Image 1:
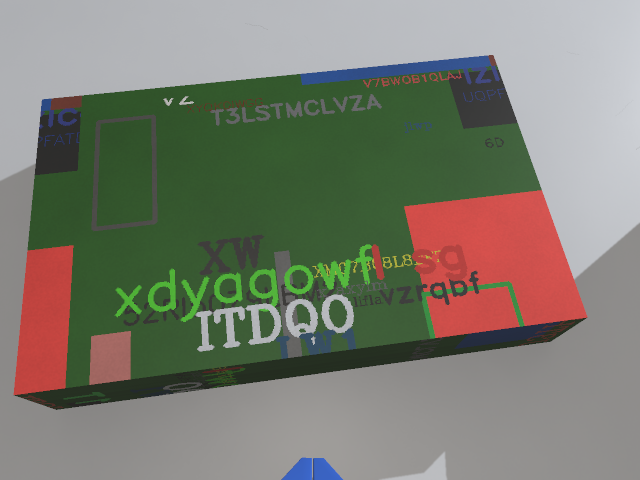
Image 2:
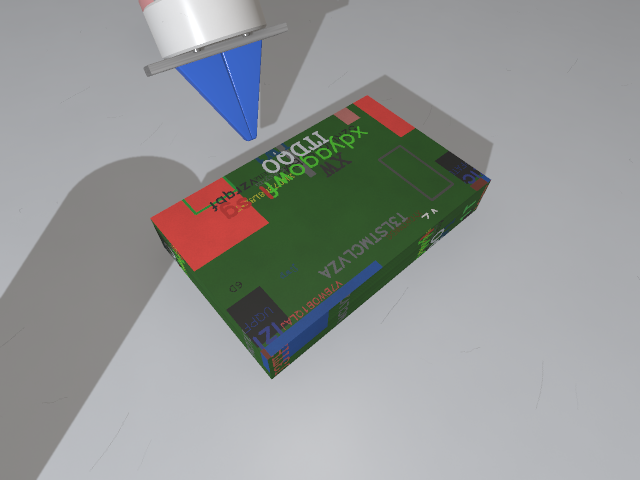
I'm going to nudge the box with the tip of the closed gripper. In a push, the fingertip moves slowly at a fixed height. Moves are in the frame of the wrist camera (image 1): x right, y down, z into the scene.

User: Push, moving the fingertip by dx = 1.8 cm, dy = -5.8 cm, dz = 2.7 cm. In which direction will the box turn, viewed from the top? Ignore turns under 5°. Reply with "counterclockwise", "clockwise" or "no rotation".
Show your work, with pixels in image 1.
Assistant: The push goes from (312, 468) to (365, 274).
In image 1, it goes mostly up.
The center of mass is at (291, 218).
The push's line passes right of the center of mass.
Pushing up, right of the center of mass, turns it counterclockwise.
Answer: counterclockwise

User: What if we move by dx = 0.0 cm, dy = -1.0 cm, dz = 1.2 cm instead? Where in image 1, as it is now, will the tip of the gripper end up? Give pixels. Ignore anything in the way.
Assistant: (312, 423)

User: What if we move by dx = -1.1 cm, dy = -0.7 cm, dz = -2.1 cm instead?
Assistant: (270, 473)
